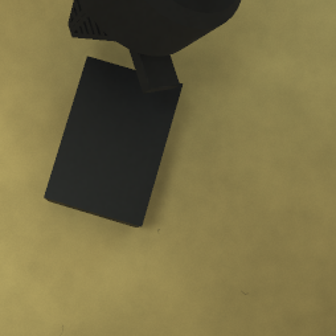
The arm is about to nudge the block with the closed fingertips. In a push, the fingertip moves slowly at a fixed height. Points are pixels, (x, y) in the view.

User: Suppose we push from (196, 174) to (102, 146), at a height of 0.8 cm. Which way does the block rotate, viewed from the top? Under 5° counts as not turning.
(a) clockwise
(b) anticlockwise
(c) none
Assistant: c

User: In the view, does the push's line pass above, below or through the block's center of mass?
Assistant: Through it

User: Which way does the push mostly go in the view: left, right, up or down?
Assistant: left
